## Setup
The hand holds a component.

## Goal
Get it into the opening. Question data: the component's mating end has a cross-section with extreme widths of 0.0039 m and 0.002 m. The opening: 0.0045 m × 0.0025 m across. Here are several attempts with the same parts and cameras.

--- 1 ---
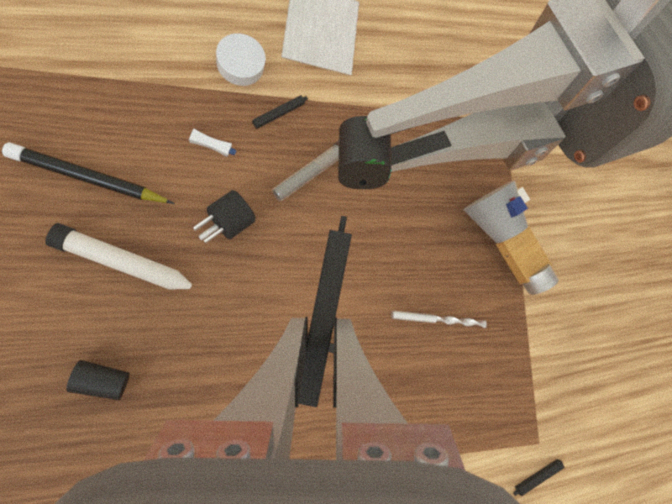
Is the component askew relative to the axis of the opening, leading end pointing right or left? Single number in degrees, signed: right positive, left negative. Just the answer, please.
11
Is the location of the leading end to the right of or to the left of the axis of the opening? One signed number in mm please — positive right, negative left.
-6.1
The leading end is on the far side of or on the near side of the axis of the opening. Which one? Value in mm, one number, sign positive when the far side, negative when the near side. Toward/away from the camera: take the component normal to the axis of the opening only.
-16.3
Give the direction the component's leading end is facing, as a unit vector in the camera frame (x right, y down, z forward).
[0.20, -0.98, 0.02]
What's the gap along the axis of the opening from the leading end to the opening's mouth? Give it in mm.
18.9 mm

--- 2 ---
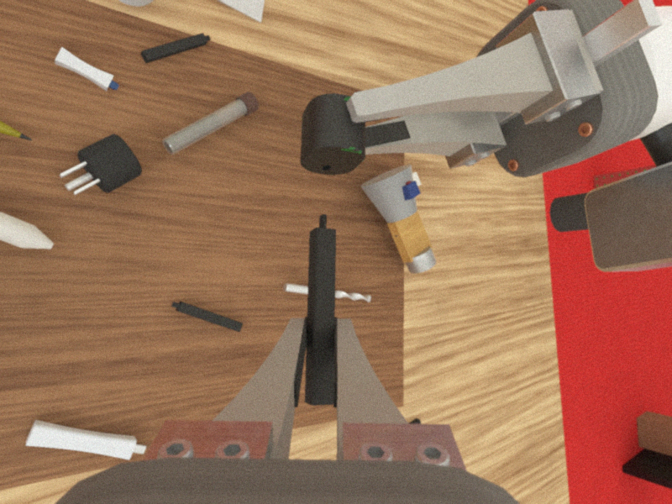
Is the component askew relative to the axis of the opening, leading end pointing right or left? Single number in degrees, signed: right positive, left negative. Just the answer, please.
0
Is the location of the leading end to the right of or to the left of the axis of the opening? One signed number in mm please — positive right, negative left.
-0.7
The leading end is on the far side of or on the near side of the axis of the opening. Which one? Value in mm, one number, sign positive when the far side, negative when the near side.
3.5
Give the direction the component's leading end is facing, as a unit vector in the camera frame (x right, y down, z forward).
[0.02, -0.98, 0.19]
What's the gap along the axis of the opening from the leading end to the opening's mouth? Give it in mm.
14.7 mm

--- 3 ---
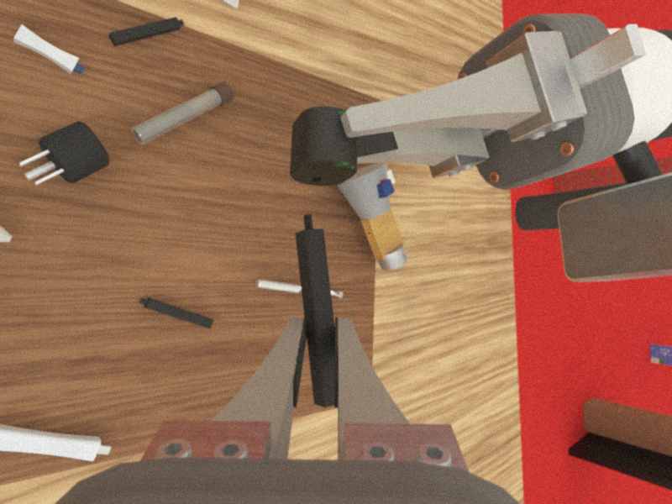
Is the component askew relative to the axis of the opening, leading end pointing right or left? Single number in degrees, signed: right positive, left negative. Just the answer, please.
-9
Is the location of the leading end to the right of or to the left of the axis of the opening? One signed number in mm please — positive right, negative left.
-2.3
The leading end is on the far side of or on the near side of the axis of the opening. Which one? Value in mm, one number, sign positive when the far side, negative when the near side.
1.1
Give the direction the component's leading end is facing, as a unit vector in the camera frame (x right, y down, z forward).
[-0.12, -0.99, 0.08]
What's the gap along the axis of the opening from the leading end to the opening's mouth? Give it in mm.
11.1 mm

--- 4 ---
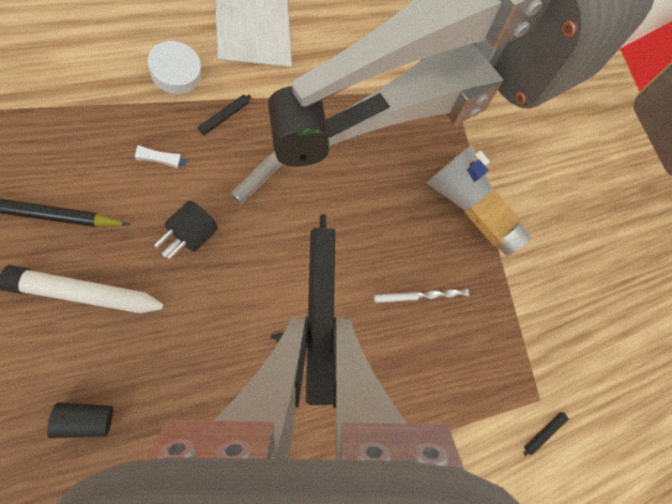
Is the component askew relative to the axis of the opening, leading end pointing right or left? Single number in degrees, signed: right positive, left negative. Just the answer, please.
10
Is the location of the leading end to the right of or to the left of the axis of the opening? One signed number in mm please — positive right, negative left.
3.3
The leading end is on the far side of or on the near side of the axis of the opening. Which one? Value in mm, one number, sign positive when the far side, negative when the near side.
-1.6
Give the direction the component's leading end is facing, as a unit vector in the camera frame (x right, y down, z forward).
[0.02, -0.98, 0.19]
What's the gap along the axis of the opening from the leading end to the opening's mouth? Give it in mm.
22.0 mm

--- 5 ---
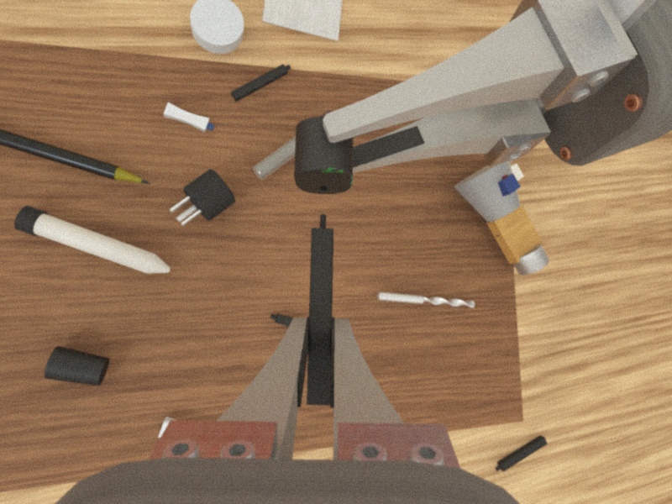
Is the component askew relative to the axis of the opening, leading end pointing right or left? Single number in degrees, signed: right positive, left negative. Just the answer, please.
0
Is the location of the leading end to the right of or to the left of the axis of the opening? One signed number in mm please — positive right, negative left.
0.0
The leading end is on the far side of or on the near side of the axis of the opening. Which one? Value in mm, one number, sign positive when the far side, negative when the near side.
0.0
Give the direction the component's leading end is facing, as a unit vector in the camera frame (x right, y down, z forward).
[0.02, -0.98, 0.19]
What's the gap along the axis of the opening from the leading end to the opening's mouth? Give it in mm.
9.1 mm

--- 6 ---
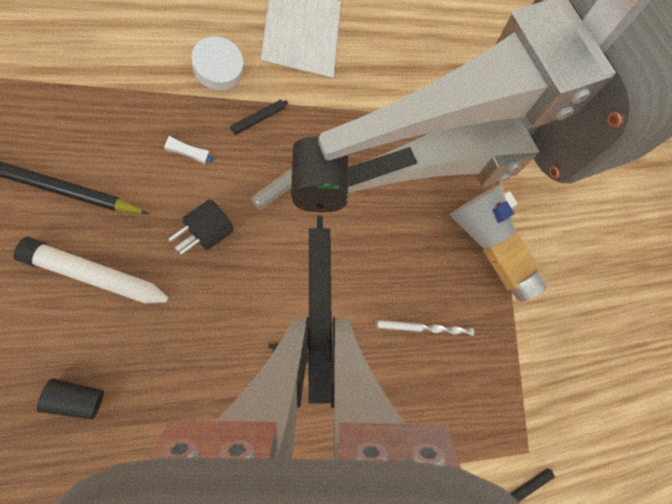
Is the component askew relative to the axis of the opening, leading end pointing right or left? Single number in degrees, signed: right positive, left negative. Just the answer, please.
-1
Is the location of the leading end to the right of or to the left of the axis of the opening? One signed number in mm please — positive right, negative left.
0.0
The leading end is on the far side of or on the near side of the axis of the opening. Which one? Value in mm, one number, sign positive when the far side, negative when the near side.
-1.1
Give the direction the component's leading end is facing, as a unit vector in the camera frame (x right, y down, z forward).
[-0.01, -0.96, 0.27]
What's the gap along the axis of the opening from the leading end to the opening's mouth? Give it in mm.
4.3 mm

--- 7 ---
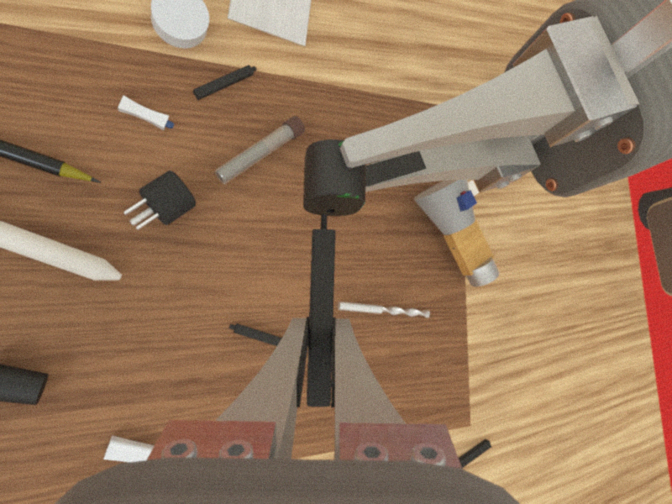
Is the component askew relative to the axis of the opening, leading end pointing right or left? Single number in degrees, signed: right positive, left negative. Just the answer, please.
1
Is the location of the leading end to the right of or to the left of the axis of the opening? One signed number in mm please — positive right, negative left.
-2.0
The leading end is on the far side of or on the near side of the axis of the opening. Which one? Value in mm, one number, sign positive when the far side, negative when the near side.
-1.4
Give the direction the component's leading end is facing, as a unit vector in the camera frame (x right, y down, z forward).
[0.03, -1.00, 0.07]
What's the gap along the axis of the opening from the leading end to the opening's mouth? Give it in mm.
1.6 mm

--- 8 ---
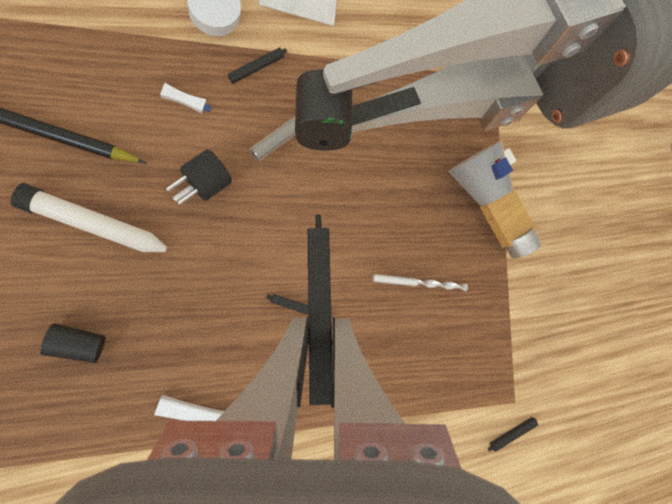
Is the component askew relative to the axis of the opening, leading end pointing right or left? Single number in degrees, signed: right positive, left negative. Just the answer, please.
-2
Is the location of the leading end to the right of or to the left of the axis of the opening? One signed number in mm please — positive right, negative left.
-1.0
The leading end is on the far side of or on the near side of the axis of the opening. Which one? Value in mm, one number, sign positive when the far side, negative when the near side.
-0.2
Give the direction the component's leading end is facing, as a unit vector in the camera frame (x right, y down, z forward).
[-0.03, -0.98, 0.20]
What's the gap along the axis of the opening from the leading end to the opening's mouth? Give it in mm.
24.8 mm
